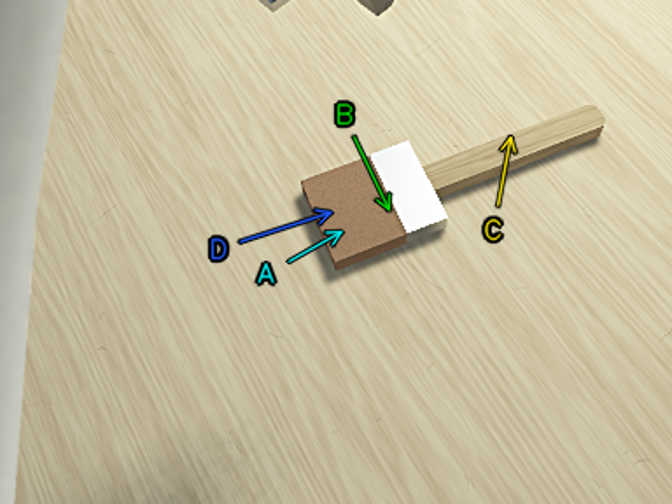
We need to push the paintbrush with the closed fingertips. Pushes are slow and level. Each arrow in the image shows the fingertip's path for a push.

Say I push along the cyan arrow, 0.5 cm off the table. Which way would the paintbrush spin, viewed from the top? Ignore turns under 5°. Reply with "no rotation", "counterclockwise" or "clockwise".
no rotation
